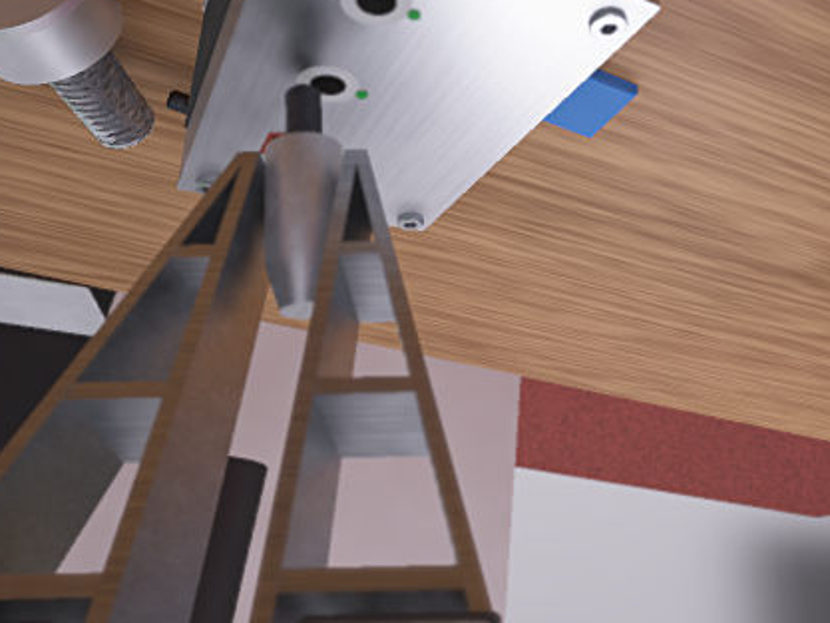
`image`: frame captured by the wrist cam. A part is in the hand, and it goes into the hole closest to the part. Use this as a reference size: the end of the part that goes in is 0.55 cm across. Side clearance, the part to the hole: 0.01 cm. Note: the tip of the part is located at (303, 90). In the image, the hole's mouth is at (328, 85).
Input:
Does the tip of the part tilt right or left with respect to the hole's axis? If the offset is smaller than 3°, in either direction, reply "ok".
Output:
Left

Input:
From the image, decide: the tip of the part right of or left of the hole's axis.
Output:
Left

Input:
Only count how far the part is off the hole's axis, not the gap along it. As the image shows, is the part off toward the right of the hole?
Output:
No

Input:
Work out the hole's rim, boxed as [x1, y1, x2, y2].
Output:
[309, 74, 346, 95]

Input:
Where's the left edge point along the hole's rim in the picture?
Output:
(309, 83)

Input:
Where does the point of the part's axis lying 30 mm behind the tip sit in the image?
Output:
(307, 270)

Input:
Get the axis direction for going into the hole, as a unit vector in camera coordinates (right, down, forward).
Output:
[-0.06, -0.88, 0.47]

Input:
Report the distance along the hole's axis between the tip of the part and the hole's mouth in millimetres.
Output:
2.4 mm

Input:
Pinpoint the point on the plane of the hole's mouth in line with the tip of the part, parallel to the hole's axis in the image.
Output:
(304, 78)
